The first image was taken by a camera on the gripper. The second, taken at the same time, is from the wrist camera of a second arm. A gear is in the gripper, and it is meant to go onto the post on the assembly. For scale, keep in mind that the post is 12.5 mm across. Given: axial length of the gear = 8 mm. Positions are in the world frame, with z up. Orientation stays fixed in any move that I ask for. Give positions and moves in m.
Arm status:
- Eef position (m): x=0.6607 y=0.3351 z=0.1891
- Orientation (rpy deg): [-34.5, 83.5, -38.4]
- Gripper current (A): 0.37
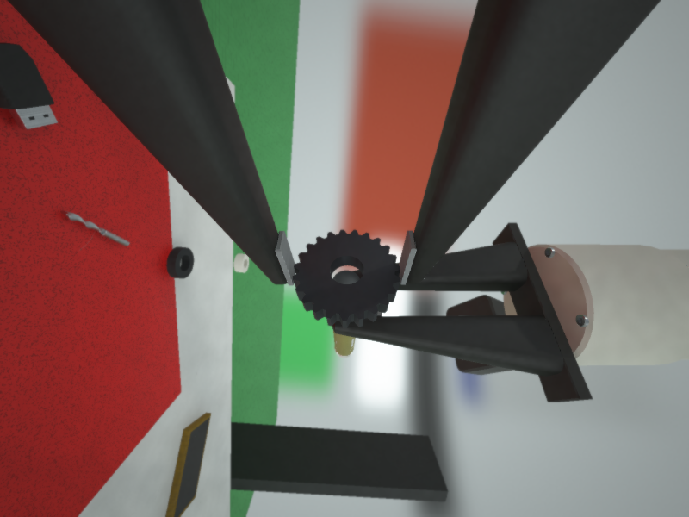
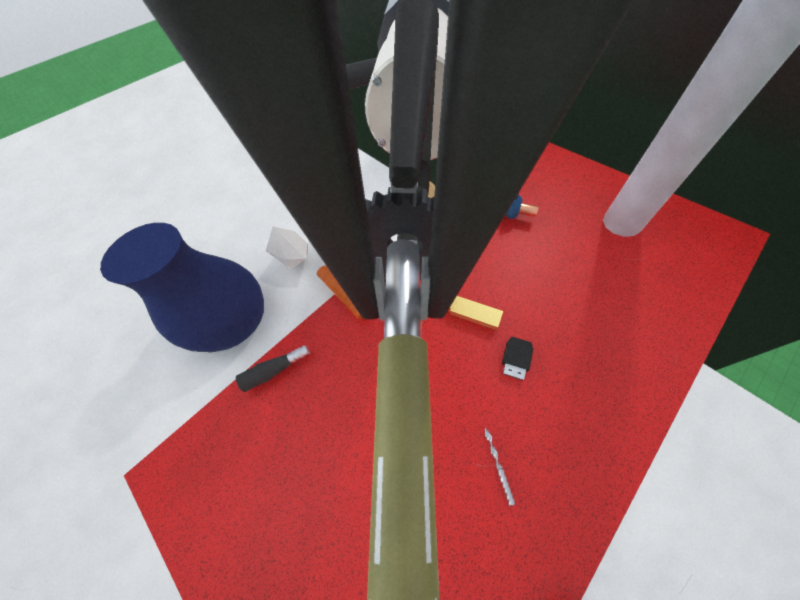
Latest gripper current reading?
0.37 A
